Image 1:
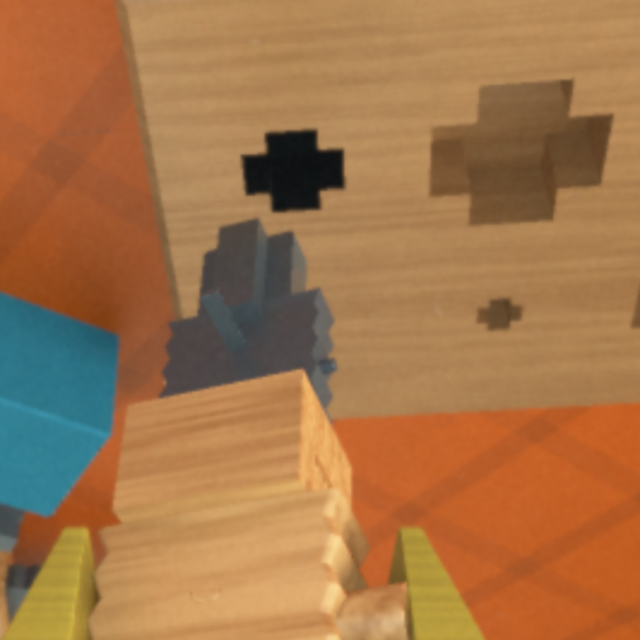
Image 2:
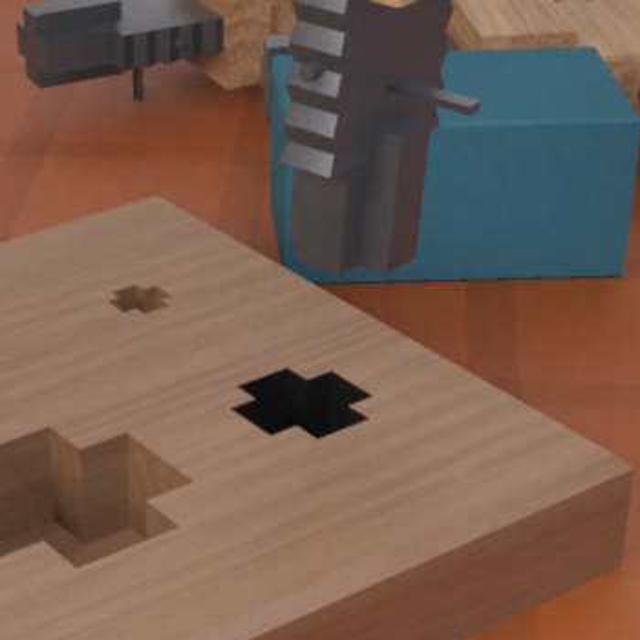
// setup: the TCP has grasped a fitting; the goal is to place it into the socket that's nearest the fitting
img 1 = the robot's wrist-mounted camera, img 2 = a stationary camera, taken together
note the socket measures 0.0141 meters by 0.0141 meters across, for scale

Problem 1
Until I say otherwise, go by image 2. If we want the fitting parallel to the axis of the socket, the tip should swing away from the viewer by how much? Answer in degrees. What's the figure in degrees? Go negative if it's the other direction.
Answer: 2
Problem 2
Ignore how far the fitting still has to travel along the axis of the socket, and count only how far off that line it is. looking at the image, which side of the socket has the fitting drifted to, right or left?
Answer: right
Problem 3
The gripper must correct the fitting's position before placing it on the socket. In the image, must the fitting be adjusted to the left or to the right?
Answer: To the left
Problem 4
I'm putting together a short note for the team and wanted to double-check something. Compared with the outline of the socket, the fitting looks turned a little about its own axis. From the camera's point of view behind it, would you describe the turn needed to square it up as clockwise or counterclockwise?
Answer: Clockwise
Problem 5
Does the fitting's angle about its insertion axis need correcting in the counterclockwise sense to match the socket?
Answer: No.
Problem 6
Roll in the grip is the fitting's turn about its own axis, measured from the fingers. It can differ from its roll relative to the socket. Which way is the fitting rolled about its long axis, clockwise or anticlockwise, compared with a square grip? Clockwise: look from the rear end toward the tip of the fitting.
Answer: anticlockwise
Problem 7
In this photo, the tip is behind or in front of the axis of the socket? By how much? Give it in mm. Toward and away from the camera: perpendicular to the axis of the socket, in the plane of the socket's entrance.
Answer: behind, 2.7 mm
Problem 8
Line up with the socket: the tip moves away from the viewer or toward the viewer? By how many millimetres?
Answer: toward, 2.7 mm
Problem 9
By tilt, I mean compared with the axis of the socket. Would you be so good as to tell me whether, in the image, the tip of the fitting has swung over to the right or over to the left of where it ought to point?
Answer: It has swung 3° over to the left.
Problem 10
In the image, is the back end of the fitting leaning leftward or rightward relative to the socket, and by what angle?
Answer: Rightward, 3°
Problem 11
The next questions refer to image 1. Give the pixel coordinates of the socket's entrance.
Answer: [293, 172]
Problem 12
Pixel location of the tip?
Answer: [255, 255]
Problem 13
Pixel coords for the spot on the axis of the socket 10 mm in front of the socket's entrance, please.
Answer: [295, 221]
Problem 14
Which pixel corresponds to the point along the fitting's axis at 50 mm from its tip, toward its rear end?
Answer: [231, 580]
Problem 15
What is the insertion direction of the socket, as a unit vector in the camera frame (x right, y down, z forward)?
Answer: [0.00, -0.82, 0.58]
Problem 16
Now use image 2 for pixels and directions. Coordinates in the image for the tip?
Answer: [351, 251]
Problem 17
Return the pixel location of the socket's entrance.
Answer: [301, 402]
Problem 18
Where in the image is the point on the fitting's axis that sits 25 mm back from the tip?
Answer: [373, 18]
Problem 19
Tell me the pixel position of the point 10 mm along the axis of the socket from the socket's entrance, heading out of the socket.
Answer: [304, 320]
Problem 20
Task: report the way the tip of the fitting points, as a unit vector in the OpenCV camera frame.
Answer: [-0.02, 0.87, 0.50]
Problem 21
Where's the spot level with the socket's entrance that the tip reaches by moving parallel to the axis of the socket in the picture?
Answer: [345, 391]
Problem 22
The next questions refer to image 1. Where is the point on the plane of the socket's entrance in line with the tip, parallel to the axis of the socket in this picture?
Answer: [255, 169]
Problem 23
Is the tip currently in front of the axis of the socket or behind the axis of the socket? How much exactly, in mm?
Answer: in front, 0.7 mm
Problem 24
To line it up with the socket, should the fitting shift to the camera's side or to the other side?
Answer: the other side
